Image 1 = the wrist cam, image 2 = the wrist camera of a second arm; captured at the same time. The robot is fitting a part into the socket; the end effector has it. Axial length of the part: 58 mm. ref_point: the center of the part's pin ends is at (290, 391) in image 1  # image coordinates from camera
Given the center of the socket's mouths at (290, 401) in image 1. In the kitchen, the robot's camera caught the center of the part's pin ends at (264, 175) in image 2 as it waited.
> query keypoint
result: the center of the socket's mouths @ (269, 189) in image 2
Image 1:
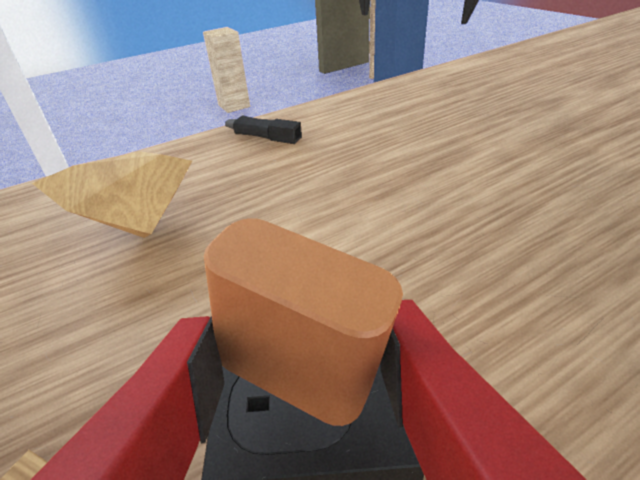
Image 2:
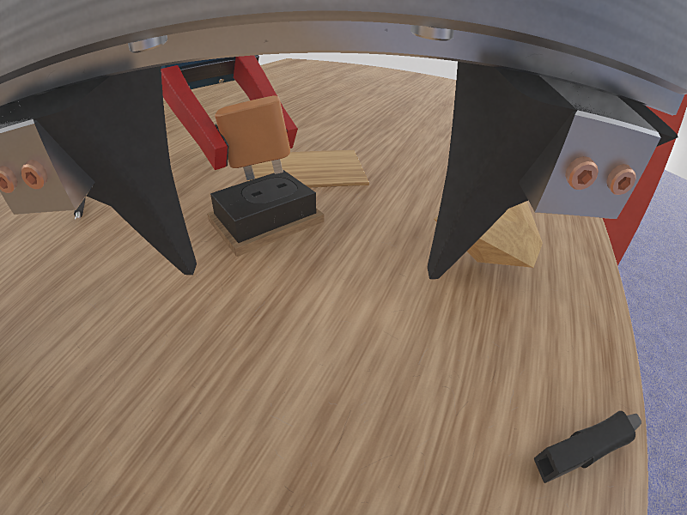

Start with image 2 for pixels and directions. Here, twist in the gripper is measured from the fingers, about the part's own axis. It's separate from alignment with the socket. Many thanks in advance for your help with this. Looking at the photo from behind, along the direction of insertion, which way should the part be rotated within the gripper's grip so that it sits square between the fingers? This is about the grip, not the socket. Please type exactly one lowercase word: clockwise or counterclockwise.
counterclockwise

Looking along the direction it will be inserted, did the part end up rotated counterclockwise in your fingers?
No

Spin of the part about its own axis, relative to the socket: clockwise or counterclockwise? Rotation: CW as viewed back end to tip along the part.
Clockwise

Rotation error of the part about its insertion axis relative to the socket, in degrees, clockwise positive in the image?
+30

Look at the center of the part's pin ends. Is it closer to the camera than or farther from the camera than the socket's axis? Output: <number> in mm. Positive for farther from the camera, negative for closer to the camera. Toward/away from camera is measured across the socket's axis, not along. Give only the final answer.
2.4

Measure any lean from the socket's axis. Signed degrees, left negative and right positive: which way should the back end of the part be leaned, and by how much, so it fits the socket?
+9°

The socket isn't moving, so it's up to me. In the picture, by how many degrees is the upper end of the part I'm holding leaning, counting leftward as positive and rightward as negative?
9°

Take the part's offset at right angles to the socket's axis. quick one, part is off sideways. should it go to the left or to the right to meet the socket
to the right

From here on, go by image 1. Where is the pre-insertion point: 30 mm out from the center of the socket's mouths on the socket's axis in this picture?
(280, 347)

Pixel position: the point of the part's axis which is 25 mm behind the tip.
(294, 348)

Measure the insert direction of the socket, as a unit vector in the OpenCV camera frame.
[0.07, 0.78, 0.62]

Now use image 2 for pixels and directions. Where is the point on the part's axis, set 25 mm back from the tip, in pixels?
(257, 146)

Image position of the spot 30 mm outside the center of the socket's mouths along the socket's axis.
(266, 153)

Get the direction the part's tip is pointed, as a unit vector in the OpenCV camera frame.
[0.12, 0.75, 0.65]

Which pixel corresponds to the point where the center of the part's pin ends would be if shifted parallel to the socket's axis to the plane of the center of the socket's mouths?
(266, 188)

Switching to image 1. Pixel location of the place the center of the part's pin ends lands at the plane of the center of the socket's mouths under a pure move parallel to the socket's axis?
(293, 409)

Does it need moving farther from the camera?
Yes.

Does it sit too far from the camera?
No.
